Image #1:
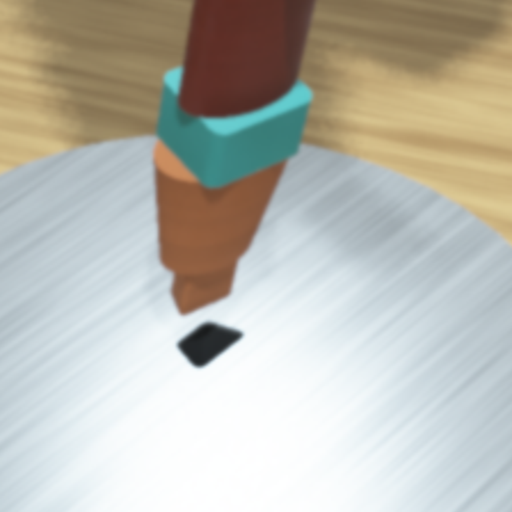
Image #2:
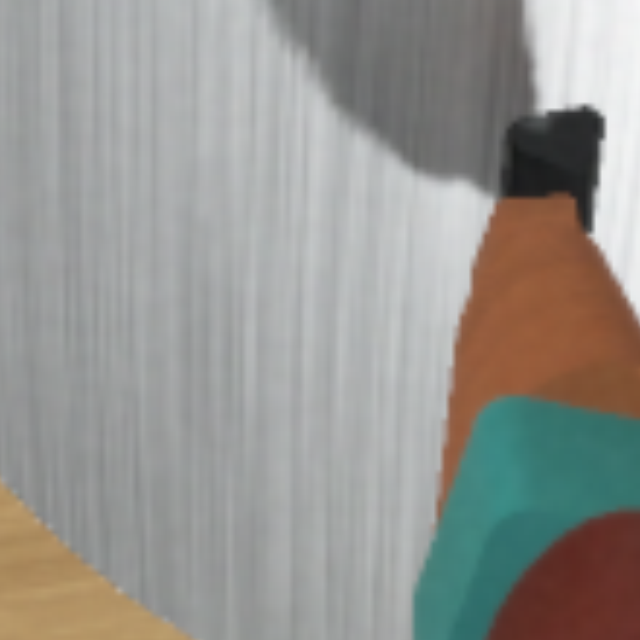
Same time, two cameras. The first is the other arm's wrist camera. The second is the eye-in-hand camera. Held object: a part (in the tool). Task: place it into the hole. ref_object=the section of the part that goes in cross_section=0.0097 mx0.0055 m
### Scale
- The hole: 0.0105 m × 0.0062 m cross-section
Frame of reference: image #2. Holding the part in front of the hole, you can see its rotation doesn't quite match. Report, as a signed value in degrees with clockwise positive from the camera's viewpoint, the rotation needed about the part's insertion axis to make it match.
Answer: -12 degrees
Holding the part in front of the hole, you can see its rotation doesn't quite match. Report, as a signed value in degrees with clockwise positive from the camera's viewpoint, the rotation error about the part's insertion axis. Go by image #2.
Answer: +12 degrees
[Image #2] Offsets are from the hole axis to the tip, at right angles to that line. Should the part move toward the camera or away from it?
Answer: toward
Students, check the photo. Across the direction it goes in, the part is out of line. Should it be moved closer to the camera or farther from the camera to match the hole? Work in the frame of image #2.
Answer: Closer
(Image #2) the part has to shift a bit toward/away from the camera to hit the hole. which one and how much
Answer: toward, 1 mm
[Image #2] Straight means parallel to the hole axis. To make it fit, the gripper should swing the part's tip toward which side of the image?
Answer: Right
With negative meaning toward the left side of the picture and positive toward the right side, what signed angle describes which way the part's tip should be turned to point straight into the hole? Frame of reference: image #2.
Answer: +9°
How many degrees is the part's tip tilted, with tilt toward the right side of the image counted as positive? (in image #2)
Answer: -9°
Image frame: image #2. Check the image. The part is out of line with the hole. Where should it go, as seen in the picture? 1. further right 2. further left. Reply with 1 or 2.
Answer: 1
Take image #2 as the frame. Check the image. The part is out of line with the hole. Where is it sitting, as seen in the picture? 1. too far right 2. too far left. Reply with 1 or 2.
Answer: 2
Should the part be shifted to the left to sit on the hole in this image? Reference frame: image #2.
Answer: No
